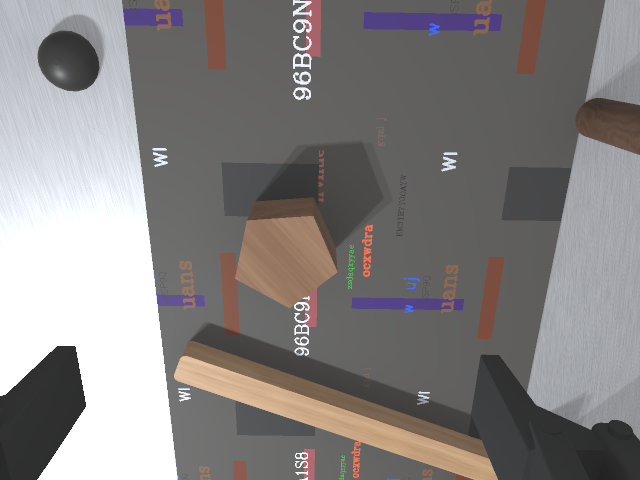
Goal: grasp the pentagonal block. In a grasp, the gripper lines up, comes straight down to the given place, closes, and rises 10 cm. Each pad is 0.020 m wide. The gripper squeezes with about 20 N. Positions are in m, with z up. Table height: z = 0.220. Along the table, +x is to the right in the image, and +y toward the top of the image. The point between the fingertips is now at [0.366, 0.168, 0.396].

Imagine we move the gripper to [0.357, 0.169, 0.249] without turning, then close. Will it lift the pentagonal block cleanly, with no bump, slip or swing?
Yes.

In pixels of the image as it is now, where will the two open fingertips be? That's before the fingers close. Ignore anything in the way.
[183, 211] and [383, 215]

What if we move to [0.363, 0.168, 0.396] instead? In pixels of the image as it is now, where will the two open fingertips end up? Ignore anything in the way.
[70, 377] and [465, 385]

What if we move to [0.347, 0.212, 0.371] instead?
[31, 202] and [405, 210]

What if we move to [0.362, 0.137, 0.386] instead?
[101, 438] and [445, 445]
